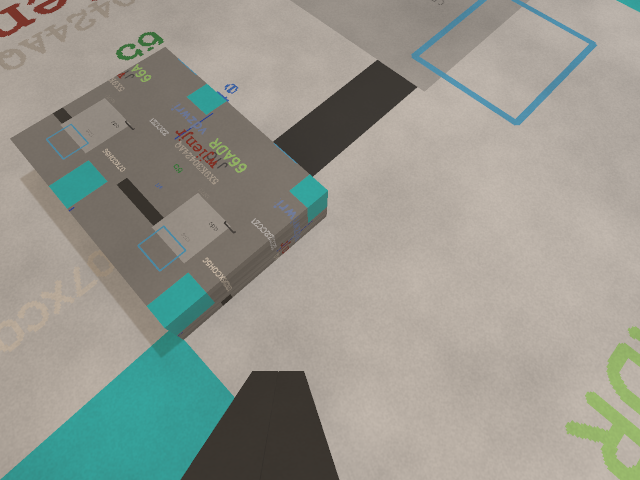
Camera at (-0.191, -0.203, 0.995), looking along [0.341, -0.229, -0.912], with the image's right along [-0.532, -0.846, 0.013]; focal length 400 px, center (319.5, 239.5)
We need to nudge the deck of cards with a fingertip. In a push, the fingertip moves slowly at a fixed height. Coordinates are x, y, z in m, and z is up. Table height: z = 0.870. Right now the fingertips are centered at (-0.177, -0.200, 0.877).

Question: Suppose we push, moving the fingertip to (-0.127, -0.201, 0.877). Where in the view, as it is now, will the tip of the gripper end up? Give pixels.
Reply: (206, 239)

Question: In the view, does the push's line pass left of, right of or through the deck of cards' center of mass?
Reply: Through it

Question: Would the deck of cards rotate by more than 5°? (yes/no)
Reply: no
